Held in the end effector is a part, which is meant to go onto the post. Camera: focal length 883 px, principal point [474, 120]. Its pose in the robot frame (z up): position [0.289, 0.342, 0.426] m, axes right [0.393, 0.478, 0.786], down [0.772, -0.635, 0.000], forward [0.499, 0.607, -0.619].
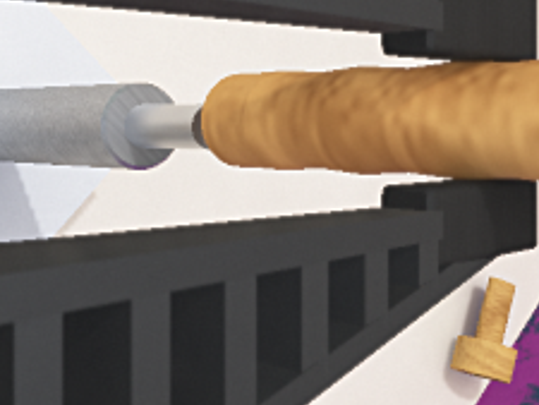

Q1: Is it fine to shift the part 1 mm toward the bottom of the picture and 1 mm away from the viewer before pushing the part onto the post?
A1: Yes. It's already straight, so go ahead.
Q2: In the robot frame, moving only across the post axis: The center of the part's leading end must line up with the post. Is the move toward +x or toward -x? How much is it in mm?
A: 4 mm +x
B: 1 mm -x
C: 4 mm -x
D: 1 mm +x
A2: D
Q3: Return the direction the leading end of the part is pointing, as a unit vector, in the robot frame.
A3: [0.00, 0.00, -1.00]
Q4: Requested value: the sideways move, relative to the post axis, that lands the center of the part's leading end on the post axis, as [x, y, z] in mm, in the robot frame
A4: [1.5, 0.3, 0.0]
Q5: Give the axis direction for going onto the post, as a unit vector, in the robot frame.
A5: [0.00, 0.00, -1.00]
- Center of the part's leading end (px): [239, 120]
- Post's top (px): [212, 126]
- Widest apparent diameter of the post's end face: 47 px
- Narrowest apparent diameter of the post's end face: 40 px
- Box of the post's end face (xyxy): [192, 103, 231, 150]
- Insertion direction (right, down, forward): [-0.79, 0.00, 0.62]
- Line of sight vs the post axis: 35 deg
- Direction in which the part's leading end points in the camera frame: [-0.79, 0.00, 0.62]
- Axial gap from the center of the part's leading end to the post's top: 8 mm
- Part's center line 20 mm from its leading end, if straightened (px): [337, 120]
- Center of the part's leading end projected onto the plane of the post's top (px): [205, 120]
